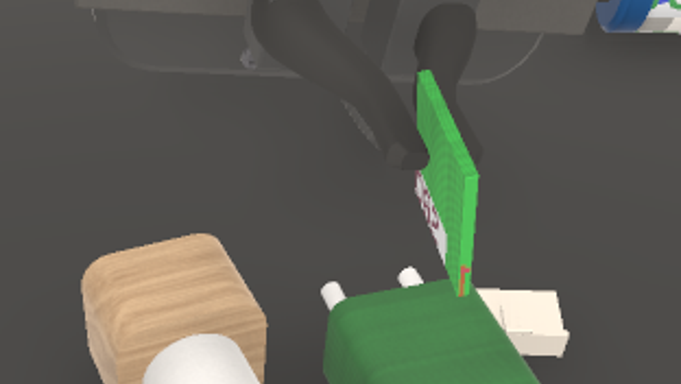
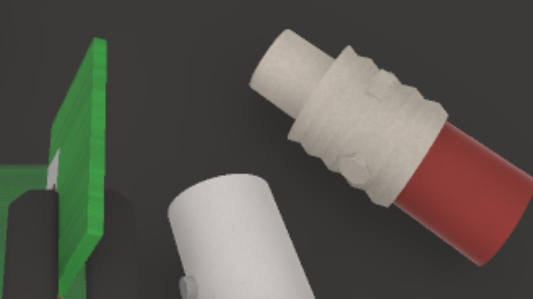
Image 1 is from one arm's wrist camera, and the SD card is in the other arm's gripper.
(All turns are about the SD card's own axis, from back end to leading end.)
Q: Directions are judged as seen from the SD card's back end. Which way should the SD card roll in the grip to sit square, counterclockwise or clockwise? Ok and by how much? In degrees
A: counterclockwise, 17°
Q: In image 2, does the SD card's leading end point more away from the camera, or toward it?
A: away
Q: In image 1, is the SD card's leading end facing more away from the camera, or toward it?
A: toward
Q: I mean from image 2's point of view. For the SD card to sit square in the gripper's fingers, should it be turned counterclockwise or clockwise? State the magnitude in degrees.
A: counterclockwise, 17°
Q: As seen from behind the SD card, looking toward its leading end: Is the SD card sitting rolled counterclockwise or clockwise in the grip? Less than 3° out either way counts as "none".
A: clockwise
